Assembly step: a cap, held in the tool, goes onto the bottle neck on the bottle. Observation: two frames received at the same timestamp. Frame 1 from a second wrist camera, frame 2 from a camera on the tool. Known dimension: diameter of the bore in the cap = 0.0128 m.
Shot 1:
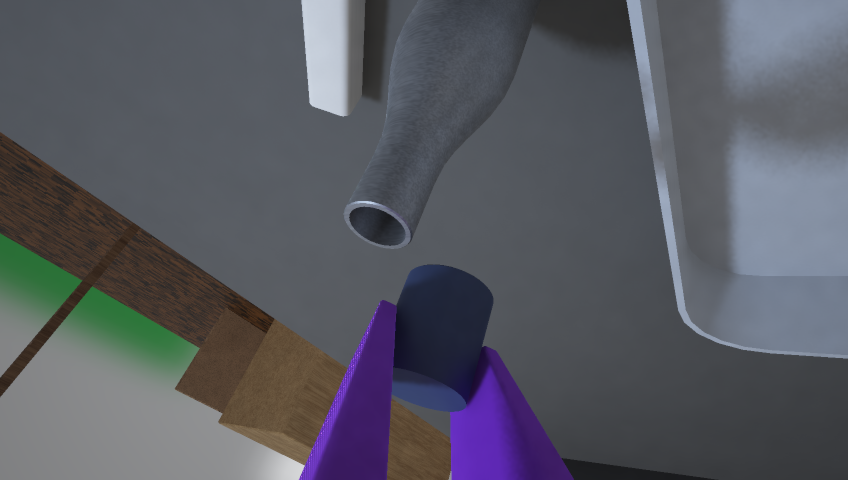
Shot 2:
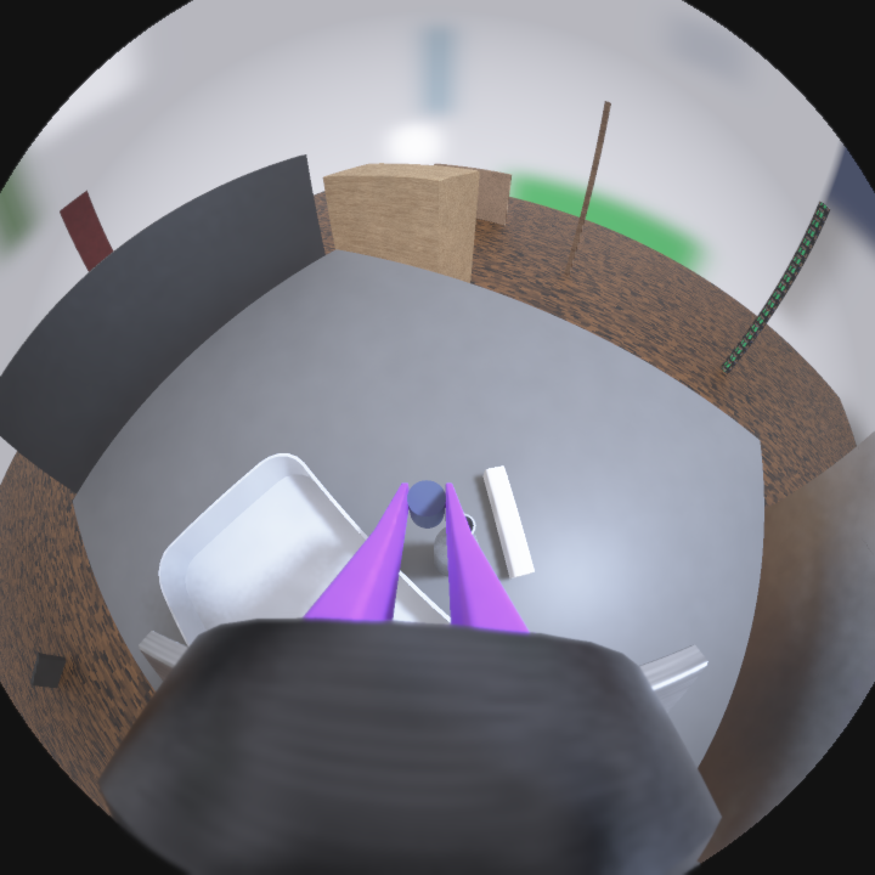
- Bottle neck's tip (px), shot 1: (377, 227)
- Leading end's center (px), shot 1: (450, 289)
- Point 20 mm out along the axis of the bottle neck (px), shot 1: (327, 333)
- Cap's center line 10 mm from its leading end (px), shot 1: (433, 339)
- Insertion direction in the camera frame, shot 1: [0.30, -0.78, 0.55]
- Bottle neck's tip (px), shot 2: (462, 525)
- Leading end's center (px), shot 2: (427, 512)
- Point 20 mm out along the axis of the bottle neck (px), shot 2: (467, 512)
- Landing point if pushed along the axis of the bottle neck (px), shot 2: (427, 513)
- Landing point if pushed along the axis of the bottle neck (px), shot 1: (452, 282)

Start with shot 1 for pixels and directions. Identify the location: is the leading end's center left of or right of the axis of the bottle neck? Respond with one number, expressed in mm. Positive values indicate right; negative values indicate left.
+16

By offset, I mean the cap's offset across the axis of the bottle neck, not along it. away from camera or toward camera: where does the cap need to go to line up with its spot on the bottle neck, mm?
toward camera, 8 mm

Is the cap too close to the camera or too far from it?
Too far

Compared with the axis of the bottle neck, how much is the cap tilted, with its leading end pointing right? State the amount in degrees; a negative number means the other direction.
0

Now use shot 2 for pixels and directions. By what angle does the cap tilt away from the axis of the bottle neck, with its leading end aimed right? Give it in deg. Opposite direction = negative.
0
